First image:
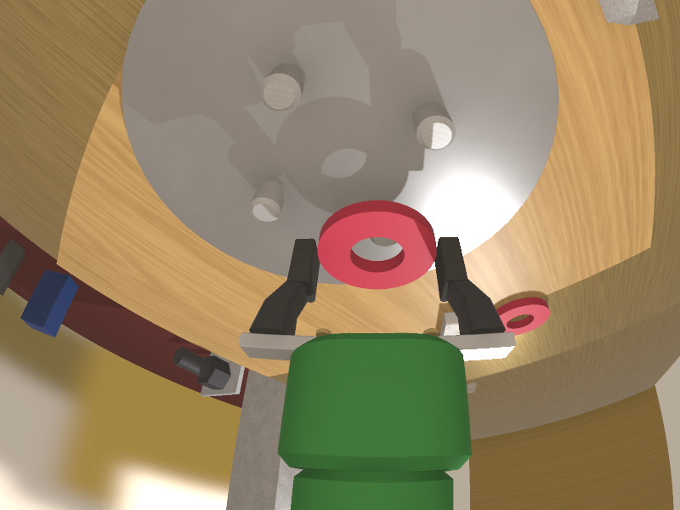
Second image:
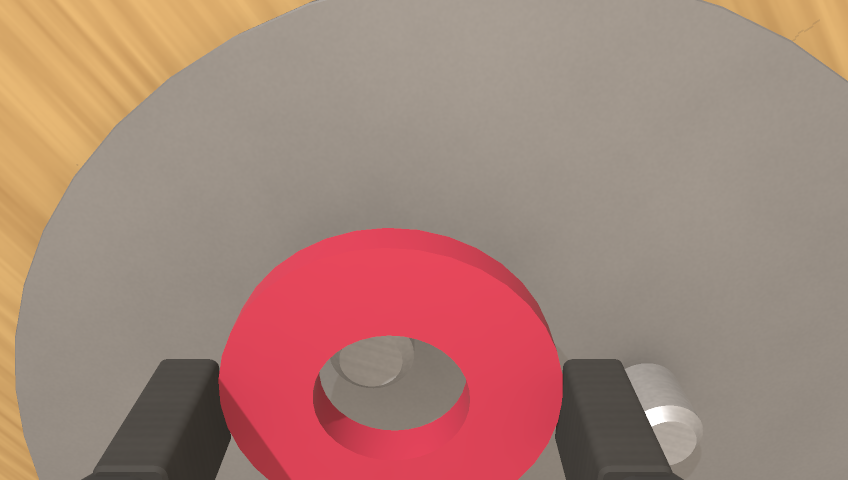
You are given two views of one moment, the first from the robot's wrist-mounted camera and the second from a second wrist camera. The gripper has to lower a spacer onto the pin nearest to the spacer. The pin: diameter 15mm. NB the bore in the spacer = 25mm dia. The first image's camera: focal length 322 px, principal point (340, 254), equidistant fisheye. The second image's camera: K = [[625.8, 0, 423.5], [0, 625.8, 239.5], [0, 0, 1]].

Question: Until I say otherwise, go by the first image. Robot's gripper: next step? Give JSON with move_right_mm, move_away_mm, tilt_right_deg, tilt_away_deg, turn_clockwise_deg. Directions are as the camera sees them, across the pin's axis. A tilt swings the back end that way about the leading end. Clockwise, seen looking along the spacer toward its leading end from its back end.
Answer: {"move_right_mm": 4.0, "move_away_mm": 0.1, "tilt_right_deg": 0, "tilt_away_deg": 0, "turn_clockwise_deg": 0}
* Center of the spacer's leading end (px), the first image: (377, 244)
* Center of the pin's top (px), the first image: (385, 238)
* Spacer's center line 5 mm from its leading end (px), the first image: (377, 252)
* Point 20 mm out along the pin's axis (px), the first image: (386, 272)
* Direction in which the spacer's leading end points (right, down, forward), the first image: [0.07, -0.77, 0.64]
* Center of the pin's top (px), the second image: (370, 361)
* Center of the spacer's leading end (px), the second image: (393, 373)
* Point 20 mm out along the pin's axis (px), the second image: (360, 444)
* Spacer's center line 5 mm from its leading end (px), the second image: (392, 392)
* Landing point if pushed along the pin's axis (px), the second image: (394, 361)
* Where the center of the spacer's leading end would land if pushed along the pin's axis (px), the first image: (377, 238)
